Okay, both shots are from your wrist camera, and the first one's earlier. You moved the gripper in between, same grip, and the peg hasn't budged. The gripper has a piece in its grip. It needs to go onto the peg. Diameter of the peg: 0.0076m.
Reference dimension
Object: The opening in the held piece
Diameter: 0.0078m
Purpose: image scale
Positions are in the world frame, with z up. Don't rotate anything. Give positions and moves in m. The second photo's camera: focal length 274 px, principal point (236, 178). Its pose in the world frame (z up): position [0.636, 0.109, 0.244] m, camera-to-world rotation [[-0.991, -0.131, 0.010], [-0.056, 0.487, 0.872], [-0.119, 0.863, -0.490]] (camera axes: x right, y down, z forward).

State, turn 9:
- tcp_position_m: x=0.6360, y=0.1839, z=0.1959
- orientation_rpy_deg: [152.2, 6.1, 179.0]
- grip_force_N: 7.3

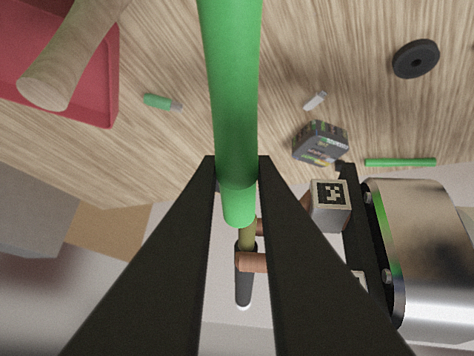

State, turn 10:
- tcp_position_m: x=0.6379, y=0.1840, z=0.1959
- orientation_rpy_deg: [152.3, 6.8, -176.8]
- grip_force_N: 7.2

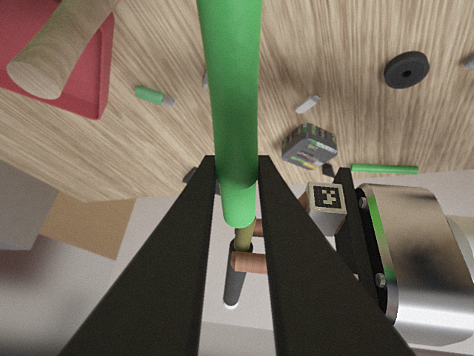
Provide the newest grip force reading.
7.2 N

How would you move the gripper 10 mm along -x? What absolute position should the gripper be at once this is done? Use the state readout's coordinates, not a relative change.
x=0.6279, y=0.1840, z=0.1959

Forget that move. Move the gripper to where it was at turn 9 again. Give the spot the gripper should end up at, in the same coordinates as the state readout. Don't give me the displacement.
x=0.6360, y=0.1839, z=0.1959
